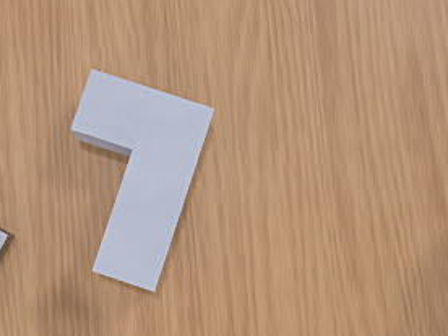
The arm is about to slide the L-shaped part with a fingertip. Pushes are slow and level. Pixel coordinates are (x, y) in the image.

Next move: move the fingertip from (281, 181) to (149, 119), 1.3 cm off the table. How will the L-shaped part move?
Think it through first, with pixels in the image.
In the image, it goes mostly left.
The center of mass is at (143, 172).
The push's line passes above the center of mass.
Pushing left, above the center of mass, turns it counterclockwise.
Answer: It slides, and turns counterclockwise by about 40° (seen from above).
